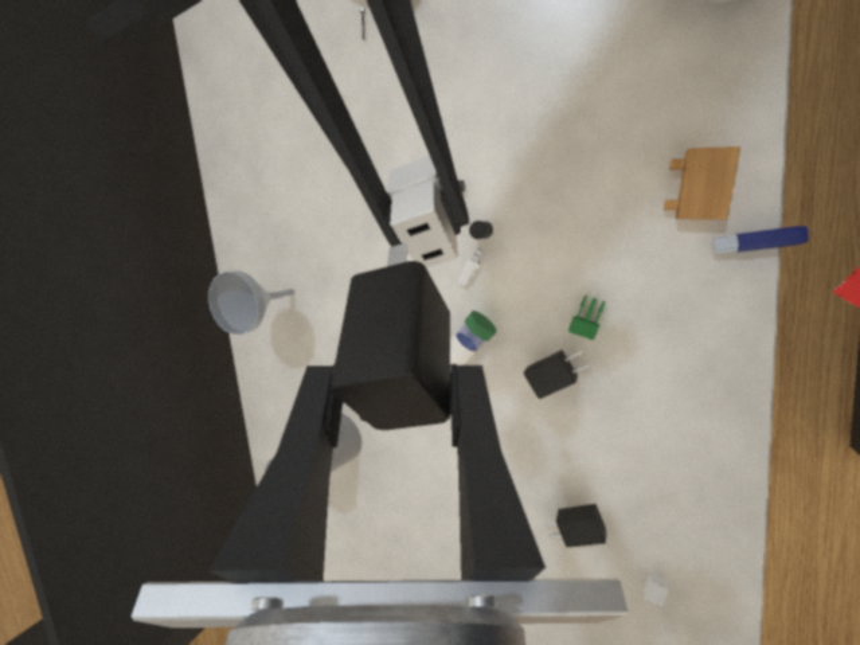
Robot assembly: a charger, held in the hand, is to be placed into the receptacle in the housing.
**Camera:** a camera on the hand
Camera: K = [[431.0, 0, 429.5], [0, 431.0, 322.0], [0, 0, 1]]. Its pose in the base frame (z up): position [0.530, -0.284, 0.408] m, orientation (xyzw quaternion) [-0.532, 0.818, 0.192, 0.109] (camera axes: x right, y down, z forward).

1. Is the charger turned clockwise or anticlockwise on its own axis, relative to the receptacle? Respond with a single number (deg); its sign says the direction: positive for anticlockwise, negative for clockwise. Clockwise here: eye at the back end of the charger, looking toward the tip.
-2.2

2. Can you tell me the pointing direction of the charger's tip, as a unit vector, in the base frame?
[0.70, -0.06, -0.71]

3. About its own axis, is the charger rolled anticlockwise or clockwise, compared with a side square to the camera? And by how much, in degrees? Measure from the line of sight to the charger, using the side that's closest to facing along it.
26.9° anticlockwise

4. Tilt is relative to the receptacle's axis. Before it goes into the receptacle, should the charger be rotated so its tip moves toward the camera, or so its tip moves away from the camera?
It should be rotated so its tip moves away from the camera.

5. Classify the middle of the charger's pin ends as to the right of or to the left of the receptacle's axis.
Left

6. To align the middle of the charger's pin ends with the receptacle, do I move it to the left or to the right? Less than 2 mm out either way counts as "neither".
Right

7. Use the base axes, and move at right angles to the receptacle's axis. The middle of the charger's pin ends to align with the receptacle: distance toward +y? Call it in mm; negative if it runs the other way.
-4.7

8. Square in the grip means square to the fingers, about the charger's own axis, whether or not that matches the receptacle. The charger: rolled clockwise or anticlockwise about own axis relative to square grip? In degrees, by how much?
21.0° anticlockwise

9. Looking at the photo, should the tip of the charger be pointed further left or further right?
It should be pointed further left.

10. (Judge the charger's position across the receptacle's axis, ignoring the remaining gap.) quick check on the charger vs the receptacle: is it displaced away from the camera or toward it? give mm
toward the camera, 1.2 mm

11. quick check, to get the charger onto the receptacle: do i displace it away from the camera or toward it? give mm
away from the camera, 1.2 mm

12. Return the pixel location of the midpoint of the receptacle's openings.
[425, 242]

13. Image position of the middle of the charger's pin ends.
[406, 259]

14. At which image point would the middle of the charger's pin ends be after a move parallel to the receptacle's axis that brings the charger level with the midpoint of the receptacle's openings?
[407, 239]
